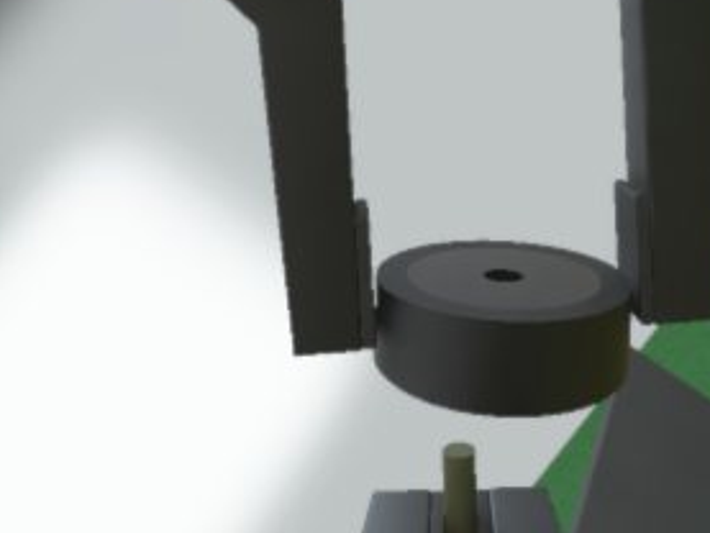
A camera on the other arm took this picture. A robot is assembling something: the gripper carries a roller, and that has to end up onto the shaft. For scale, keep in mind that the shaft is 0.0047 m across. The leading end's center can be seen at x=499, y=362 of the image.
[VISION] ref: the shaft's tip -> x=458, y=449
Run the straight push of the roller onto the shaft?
Not yet. Tilt the roller's tail end 4° to the left, pivoting on its leading end. Shift the roller 6.0 mm to the left and 3.6 mm away from the viewer. Then guide it straight on.
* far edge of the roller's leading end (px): x=496, y=318
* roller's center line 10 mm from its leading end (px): x=502, y=290
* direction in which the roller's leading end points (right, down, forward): [-0.04, 1.00, 0.07]
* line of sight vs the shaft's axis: 64°
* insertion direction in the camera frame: [0.03, 1.00, 0.06]
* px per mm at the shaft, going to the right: 7.1
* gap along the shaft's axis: 13.8 mm
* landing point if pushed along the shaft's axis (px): x=502, y=461
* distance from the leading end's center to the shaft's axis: 7.0 mm
